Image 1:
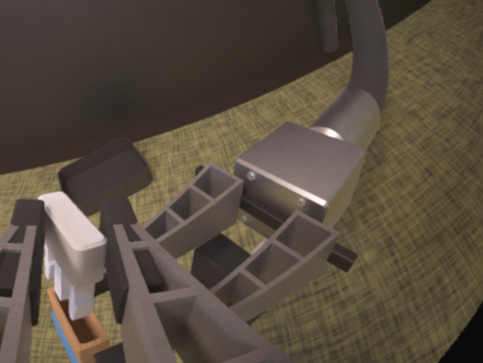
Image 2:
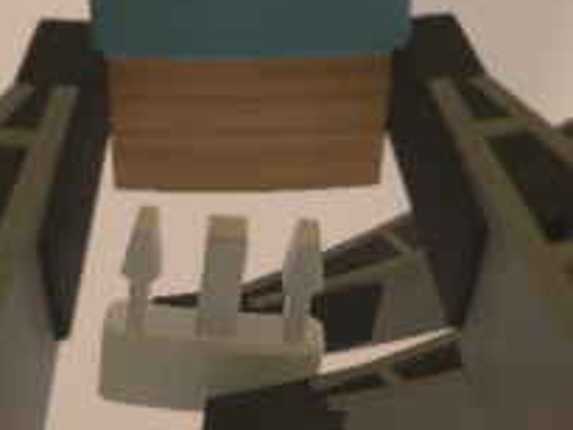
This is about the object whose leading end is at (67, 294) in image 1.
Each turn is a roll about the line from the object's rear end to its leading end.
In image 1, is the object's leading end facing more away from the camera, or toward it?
away
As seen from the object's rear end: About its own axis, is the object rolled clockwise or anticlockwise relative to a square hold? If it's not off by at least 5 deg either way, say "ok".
anticlockwise
